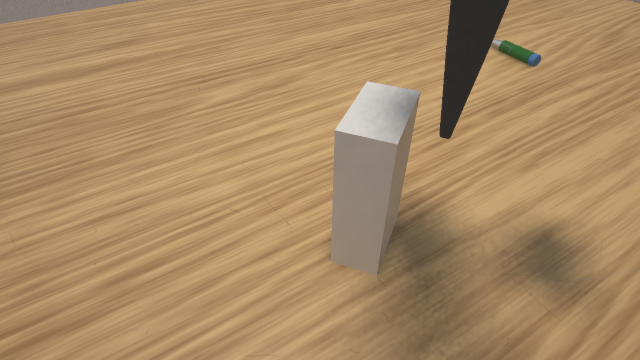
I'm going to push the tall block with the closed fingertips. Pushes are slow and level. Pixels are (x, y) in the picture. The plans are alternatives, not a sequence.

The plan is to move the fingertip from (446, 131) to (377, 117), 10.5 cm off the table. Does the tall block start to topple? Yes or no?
Yes

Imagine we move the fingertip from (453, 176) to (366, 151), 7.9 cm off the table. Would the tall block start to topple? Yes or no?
Yes
